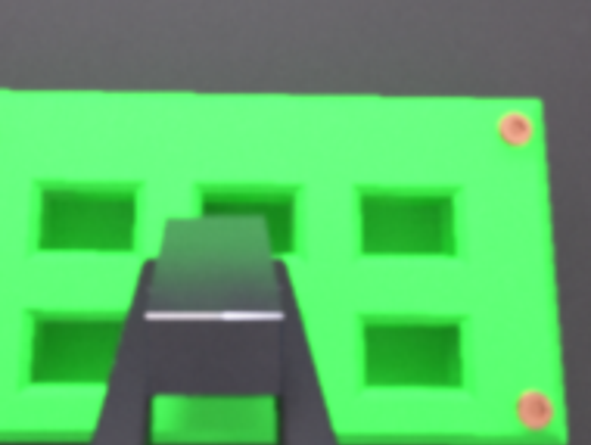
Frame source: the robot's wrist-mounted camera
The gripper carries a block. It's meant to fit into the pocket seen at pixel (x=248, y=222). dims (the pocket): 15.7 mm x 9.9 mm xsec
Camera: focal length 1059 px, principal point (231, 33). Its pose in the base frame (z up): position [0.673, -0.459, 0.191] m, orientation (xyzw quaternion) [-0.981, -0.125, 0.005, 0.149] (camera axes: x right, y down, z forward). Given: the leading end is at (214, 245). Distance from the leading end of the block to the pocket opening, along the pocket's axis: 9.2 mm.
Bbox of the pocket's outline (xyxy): [199, 191, 297, 254]
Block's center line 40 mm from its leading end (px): (214, 342)
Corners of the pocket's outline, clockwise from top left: (200, 191), (297, 192), (297, 254), (199, 253)
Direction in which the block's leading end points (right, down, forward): [-0.02, -0.08, 1.00]
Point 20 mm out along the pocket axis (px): (255, 205)
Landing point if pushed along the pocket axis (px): (213, 251)
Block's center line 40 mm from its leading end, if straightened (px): (218, 210)
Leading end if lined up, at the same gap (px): (251, 215)

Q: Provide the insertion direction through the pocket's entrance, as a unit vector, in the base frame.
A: [0.00, 0.00, -1.00]

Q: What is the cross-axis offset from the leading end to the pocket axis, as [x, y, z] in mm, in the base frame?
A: [4.3, 5.8, 0.0]

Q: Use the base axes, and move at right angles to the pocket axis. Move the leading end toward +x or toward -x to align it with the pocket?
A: +x

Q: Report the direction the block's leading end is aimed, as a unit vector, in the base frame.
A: [-0.08, 0.36, -0.93]

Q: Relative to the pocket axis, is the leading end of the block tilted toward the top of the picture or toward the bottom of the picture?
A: Up

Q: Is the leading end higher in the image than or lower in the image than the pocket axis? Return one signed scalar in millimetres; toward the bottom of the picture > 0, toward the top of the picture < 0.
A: +4.6

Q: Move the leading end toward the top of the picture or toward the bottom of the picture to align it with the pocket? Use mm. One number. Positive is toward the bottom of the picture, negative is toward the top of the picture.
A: -4.6
